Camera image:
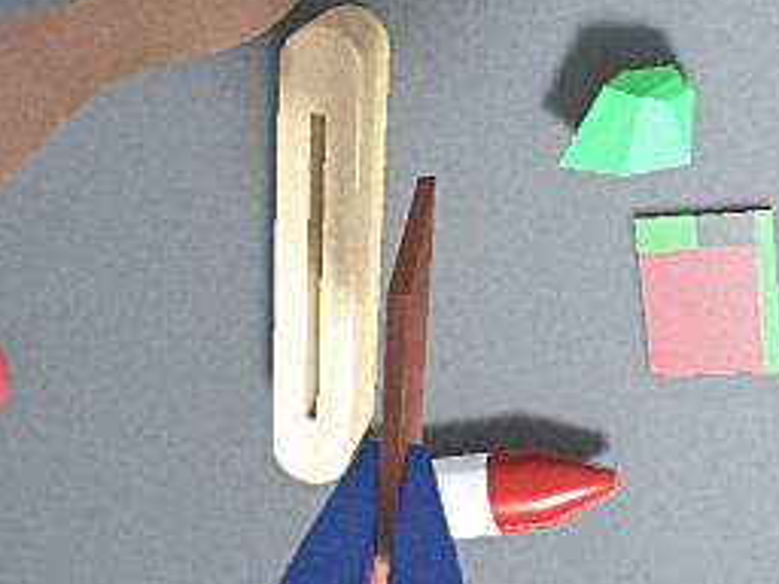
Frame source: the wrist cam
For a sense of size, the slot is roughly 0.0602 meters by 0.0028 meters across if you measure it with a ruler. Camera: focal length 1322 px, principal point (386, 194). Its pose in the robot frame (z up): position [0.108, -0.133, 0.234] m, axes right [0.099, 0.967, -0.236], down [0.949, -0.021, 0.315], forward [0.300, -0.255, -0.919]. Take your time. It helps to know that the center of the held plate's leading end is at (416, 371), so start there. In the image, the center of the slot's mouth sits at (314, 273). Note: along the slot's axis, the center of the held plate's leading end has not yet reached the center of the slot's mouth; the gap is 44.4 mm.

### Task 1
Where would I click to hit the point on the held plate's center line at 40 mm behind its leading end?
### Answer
(387, 525)

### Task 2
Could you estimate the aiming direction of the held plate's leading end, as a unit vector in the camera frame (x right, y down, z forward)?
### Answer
[0.11, -0.32, 0.94]

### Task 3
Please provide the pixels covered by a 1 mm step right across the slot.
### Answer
5.3

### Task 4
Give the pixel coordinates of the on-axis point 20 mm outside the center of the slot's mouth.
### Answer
(280, 316)

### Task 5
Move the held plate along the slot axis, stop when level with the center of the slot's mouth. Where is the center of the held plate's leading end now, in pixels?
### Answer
(470, 261)

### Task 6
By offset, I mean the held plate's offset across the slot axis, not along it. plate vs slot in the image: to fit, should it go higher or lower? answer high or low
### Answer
low

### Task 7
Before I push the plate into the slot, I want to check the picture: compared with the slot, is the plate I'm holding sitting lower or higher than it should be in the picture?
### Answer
higher

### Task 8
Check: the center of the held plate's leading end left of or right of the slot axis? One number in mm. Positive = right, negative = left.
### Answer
28.8

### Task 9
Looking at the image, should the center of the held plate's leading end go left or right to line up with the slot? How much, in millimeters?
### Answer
left, 28.8 mm

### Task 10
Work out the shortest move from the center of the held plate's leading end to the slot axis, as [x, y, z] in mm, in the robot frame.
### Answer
[2.0, -29.1, 0.0]

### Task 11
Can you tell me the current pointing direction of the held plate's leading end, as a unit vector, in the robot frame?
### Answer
[-0.01, -0.13, -0.99]

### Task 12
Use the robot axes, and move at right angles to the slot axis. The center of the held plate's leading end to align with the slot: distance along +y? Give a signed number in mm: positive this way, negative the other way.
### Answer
-29.1

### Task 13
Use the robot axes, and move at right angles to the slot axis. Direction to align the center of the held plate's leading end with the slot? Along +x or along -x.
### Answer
+x

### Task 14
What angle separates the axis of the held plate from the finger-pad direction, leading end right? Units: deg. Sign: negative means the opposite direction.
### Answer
0

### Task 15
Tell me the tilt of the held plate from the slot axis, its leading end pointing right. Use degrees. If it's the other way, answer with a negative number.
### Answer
-8

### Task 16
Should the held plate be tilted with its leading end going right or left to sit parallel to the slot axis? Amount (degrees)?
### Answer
right, 8°
